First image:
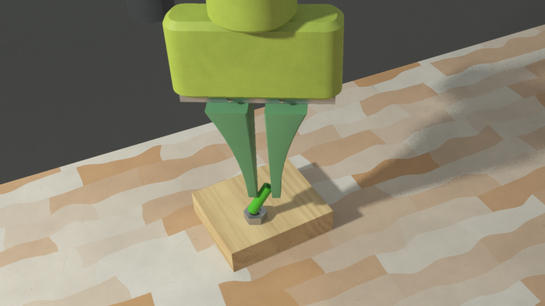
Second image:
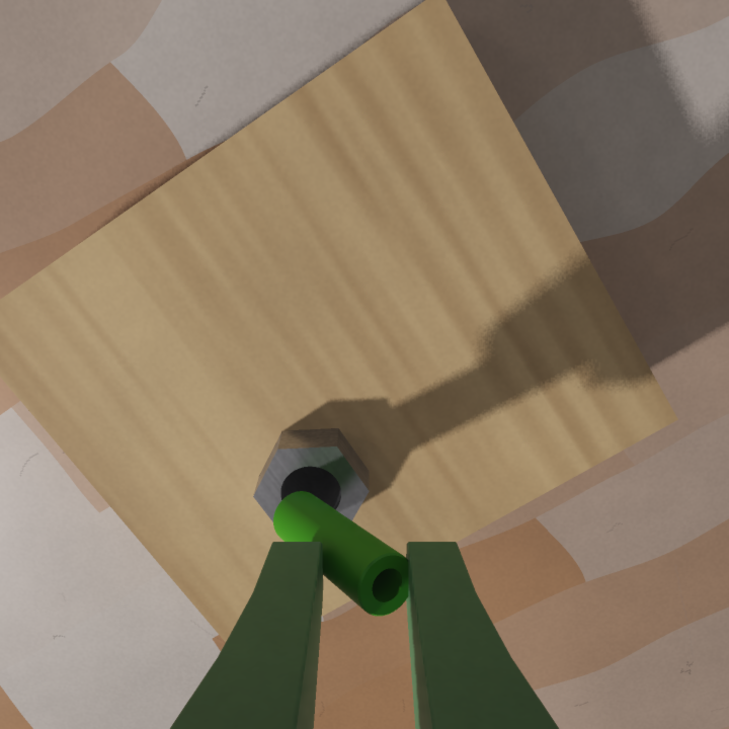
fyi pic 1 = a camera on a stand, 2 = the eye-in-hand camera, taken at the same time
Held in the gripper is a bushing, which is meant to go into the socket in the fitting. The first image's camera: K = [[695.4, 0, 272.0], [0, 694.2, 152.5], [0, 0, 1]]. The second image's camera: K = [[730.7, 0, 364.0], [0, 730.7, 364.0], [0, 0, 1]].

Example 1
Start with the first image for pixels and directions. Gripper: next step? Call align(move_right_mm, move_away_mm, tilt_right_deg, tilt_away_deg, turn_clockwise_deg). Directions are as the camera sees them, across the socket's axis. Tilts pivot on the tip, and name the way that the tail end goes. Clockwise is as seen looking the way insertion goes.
align(2.2, 2.0, -31, -3, 0)
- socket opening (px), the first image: (255, 211)
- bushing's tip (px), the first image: (252, 210)
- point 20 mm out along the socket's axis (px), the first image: (253, 192)
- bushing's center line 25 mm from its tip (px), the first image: (267, 187)
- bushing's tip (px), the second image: (297, 516)
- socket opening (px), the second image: (311, 493)
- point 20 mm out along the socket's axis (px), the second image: (300, 566)
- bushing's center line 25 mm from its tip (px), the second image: (381, 580)
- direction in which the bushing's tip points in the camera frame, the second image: [-0.50, -0.14, 0.85]
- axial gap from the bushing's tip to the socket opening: 3.1 mm
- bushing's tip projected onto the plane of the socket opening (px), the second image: (299, 506)
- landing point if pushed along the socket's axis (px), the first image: (252, 213)

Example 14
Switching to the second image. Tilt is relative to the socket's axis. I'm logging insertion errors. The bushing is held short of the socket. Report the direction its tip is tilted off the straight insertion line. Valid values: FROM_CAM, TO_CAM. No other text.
FROM_CAM

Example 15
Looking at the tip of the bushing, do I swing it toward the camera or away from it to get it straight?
Toward
